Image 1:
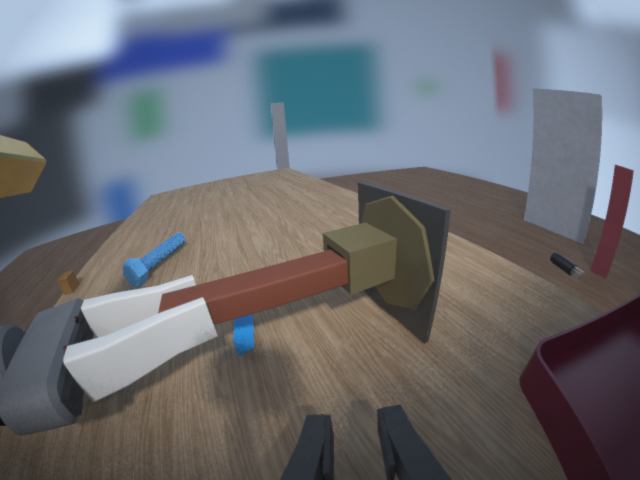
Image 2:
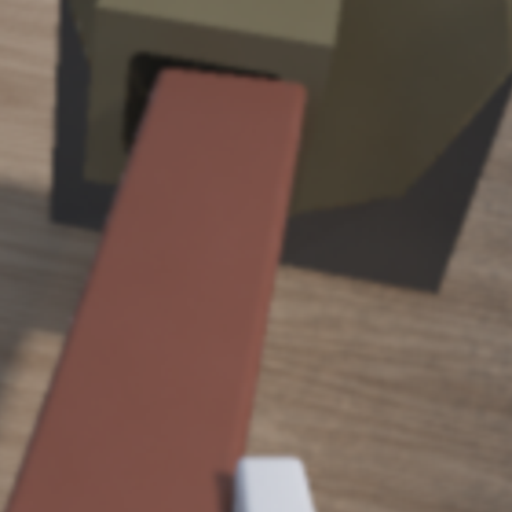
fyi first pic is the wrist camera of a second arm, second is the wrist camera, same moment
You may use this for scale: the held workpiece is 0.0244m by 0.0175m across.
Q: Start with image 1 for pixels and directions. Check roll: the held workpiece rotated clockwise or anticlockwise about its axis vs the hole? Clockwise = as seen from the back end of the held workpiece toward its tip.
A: anticlockwise

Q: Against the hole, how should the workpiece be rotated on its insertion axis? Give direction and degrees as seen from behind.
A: Clockwise 3.7°

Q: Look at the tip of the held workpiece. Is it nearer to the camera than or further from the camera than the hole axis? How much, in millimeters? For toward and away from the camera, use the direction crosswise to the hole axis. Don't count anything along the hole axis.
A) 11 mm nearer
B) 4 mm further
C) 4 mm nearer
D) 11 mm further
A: C

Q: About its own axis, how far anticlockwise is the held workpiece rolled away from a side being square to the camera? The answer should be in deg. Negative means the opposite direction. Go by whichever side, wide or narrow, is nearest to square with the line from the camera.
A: -28.8

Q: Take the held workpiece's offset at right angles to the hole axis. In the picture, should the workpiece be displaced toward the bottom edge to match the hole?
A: No

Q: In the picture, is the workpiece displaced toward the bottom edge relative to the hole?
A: Yes
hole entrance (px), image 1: (336, 262)
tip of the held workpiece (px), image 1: (339, 266)
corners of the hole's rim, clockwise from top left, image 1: (326, 243), (345, 257), (345, 283), (328, 266)
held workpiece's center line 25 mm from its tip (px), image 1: (304, 276)
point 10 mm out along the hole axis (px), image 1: (322, 266)
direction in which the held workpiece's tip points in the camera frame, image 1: [0.90, -0.23, 0.36]
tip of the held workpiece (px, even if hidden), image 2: (227, 124)
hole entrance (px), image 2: (200, 117)
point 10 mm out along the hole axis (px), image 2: (191, 148)
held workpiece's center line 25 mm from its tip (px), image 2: (206, 207)
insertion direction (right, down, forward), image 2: [0.21, -0.73, 0.65]
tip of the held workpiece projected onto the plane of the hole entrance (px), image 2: (227, 124)
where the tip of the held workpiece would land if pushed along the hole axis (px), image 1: (339, 265)

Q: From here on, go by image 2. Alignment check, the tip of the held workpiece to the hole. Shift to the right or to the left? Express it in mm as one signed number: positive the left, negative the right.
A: 5

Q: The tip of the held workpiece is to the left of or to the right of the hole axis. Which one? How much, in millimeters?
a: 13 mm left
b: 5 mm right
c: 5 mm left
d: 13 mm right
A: b
